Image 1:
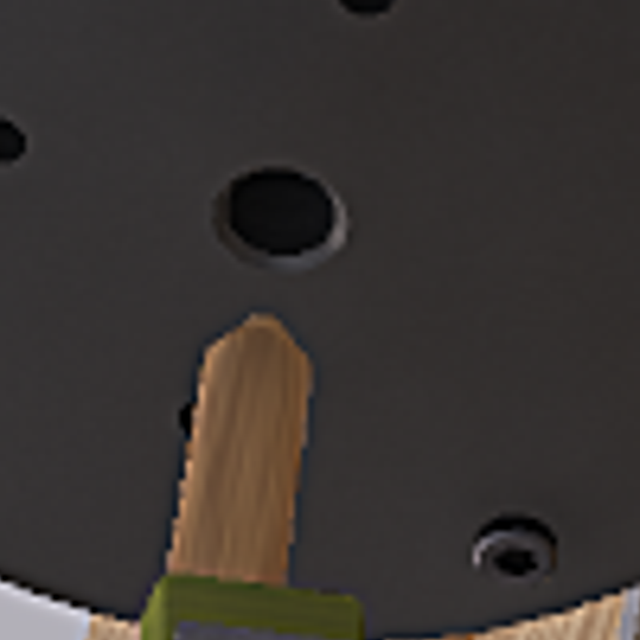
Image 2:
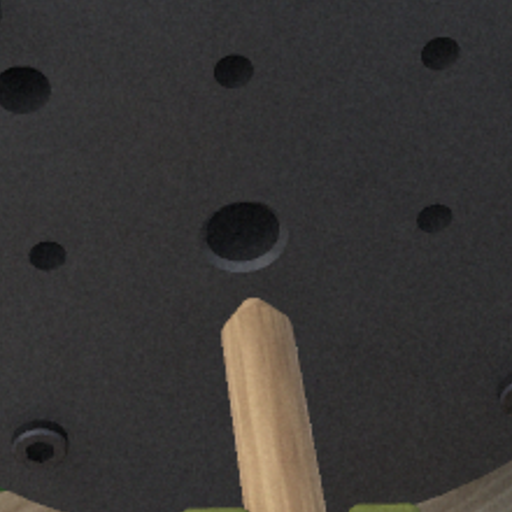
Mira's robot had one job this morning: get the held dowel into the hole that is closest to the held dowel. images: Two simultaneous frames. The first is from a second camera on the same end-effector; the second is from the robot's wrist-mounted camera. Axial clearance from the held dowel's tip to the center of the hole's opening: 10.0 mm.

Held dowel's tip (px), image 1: (263, 328)
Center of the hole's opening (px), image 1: (279, 220)
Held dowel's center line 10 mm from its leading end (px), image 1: (246, 445)
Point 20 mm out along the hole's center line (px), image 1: (246, 442)
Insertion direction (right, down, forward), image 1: [0.10, -0.65, 0.75]
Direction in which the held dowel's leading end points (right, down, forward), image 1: [0.10, -0.66, 0.75]
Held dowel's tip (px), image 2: (253, 306)
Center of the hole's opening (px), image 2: (243, 237)
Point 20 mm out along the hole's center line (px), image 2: (267, 381)
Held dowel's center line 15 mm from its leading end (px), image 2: (271, 423)
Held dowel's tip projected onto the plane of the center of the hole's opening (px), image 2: (241, 237)
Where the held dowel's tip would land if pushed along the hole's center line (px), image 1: (279, 222)
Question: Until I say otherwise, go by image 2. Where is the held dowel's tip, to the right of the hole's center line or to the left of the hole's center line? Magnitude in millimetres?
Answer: 0.2 mm left
